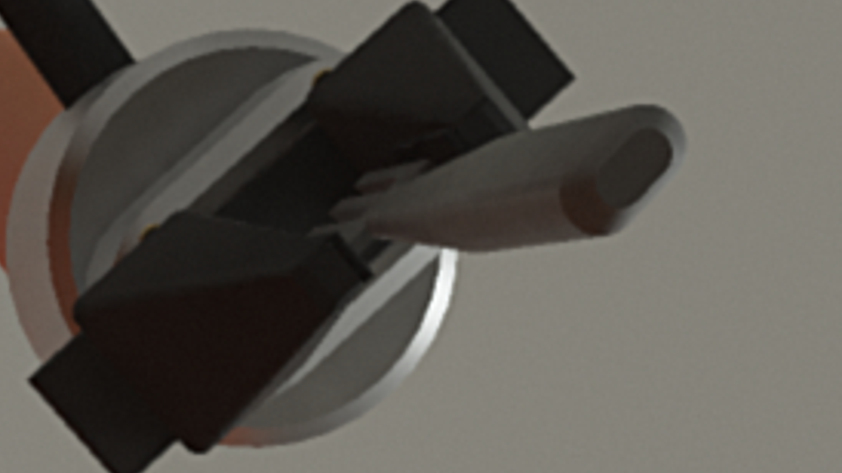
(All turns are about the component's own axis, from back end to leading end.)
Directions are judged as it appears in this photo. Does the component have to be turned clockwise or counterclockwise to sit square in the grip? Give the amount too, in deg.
clockwise, 4°
